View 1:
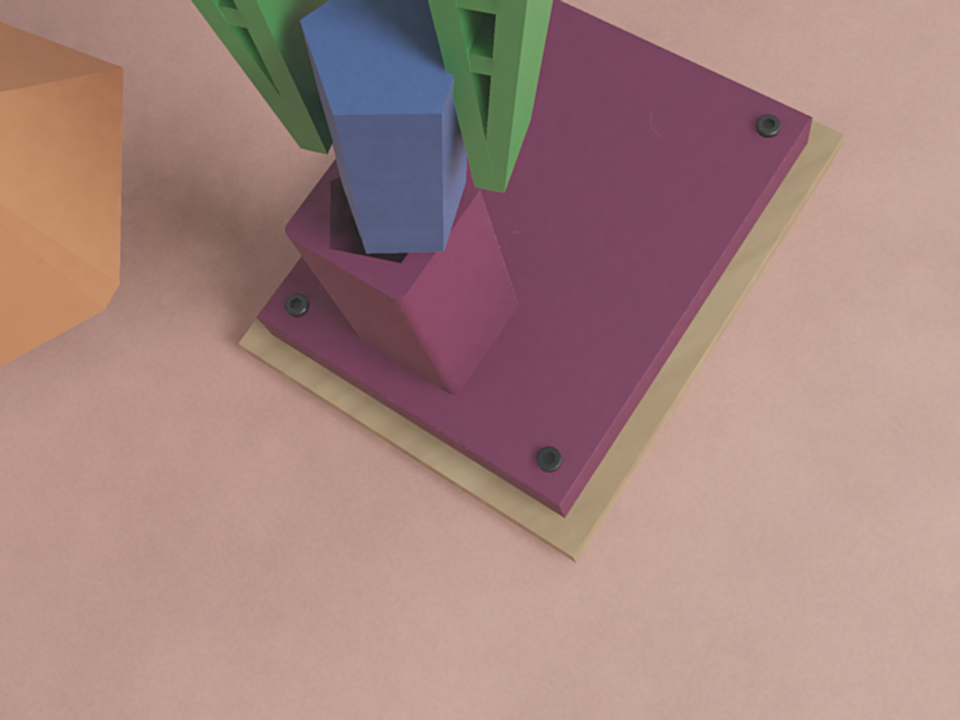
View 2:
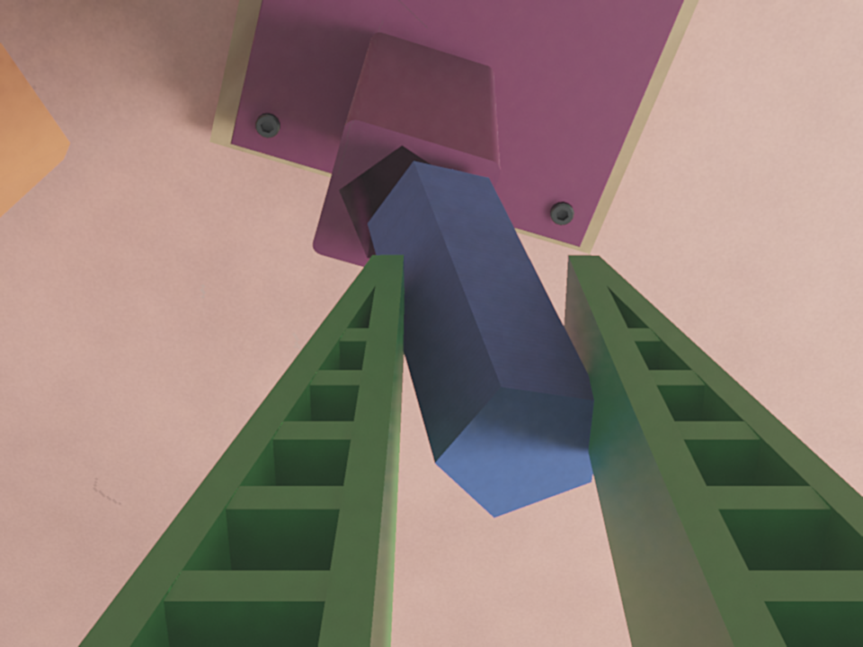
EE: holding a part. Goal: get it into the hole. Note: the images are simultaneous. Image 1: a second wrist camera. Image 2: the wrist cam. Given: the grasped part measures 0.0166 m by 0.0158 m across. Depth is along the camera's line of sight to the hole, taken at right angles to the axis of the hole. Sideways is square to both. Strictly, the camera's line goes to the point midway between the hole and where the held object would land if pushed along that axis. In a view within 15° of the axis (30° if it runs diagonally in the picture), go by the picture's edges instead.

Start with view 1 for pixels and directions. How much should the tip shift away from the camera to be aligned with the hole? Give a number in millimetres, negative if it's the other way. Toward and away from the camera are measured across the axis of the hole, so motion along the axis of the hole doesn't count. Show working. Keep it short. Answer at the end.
View 1: tip at (404, 201), hole at (381, 209)
View 2: tip at (434, 217), hole at (404, 209)
Let g be the gap along the axis, d the offset away from view 1's camera, and s the offset to the right in view 1
s ≈ 3.3 mm
In view 1 it looks -0.6 mm out along the axis: 0.51 g + 0.86 d - 0.02 s = -0.6
In view 2 it looks 0.5 mm out along the axis: 0.41 g - 0.59 d - 0.7 s = 0.5
Solving: g = 3.2 mm, d = -2.5 mm
Final answer: +2.5
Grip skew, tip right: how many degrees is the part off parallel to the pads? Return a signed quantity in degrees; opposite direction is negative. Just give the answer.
-11
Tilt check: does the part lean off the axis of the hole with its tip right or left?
left
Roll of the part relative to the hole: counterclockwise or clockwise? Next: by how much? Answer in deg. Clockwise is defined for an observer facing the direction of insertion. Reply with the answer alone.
counterclockwise, 17 degrees
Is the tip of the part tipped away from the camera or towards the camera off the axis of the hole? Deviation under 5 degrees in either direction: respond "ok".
away
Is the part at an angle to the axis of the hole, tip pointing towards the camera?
no
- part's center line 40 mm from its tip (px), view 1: (389, 70)
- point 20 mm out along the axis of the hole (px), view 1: (342, 134)
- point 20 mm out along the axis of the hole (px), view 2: (394, 280)
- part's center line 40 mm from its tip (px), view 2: (510, 414)
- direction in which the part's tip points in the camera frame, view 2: [-0.19, -0.57, 0.80]
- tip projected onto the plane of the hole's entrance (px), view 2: (435, 207)
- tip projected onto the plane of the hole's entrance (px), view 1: (409, 212)
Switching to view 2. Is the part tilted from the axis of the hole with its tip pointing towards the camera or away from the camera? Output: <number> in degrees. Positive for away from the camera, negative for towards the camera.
-4
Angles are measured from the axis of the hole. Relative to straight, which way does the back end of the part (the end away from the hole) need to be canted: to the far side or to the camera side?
Camera side
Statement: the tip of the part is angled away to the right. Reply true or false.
false
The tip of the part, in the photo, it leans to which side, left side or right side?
left
